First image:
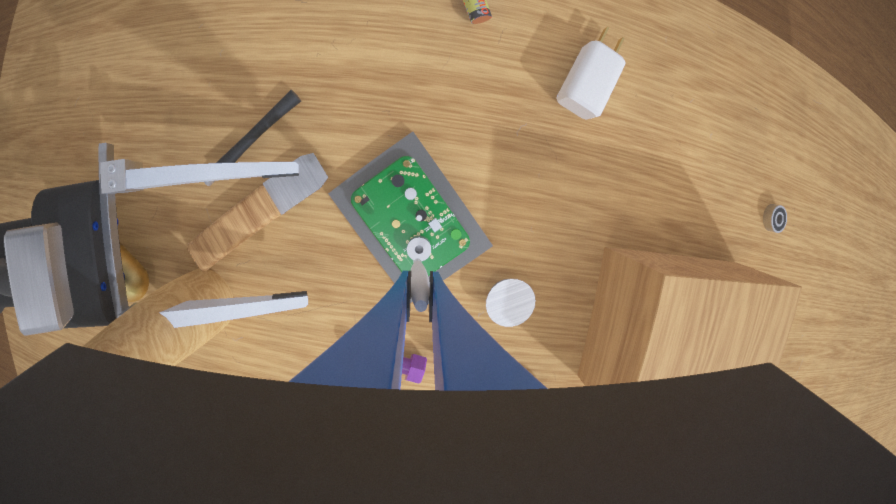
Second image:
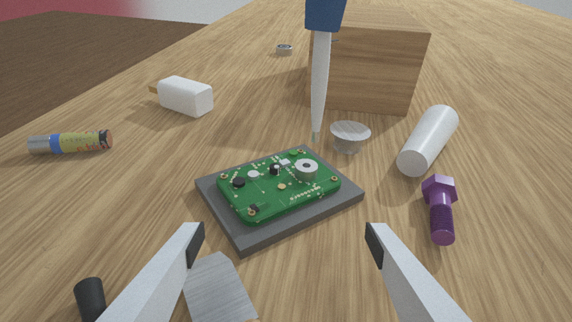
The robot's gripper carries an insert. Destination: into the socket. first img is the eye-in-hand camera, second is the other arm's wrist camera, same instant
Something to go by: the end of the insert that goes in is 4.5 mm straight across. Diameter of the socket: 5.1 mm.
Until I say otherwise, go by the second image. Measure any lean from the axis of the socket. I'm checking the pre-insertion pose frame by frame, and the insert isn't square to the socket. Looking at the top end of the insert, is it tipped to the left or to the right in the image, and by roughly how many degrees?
To the left, about 2°
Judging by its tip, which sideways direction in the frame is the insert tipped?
Right
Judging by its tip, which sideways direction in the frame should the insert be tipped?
Left
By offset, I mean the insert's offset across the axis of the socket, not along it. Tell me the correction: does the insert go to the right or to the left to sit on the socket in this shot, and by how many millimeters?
To the left, 3.4 millimeters
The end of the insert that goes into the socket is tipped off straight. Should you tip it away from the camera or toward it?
away
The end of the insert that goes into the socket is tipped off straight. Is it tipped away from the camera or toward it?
toward
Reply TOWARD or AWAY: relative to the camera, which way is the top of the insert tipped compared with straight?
AWAY
